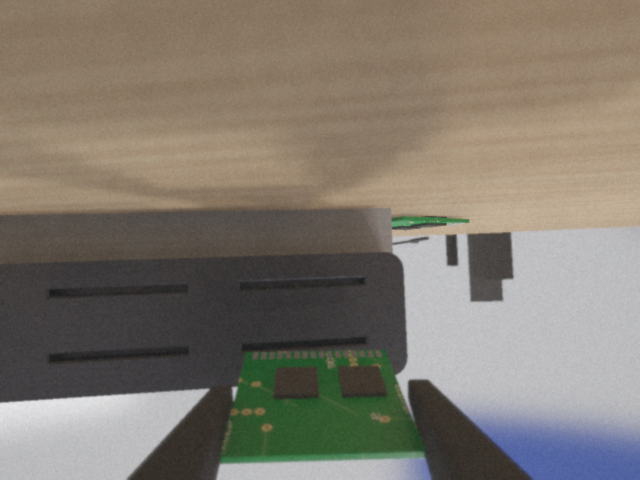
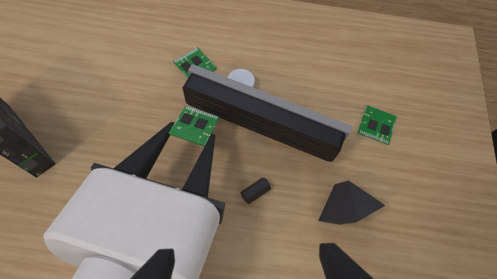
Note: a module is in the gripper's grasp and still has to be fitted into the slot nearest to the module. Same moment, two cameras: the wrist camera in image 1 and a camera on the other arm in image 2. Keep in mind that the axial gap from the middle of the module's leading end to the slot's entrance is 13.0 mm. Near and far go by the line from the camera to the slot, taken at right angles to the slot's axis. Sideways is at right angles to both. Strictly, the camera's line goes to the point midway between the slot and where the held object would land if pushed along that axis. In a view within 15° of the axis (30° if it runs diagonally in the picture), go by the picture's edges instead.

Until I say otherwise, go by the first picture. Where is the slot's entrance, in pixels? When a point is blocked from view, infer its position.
(305, 344)

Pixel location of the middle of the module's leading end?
(316, 353)

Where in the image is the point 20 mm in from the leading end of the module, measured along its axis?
(319, 398)

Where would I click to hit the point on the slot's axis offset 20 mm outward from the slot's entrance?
(312, 358)

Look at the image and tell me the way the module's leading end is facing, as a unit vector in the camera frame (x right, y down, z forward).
[-0.05, -0.22, 0.97]

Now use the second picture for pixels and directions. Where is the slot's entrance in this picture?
(210, 101)

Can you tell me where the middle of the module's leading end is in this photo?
(202, 111)

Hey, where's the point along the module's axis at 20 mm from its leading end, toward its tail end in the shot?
(194, 126)

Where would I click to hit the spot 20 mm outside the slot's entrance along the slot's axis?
(200, 118)

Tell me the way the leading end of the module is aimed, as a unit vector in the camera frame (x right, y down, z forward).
[0.29, -0.71, 0.65]

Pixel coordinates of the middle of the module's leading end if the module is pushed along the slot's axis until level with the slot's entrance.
(208, 101)

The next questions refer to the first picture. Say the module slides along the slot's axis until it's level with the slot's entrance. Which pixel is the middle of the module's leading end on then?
(310, 344)

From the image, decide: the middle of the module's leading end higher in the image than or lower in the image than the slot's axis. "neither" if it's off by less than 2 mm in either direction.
neither

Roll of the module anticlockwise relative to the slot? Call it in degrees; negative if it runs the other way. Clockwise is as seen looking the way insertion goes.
-1

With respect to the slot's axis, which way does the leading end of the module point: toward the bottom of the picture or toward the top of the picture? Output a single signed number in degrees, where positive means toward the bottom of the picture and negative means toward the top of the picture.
-16

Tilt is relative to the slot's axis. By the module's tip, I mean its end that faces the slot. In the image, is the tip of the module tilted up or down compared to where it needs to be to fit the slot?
up

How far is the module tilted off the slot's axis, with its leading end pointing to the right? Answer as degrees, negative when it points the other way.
+4

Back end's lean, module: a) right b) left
b
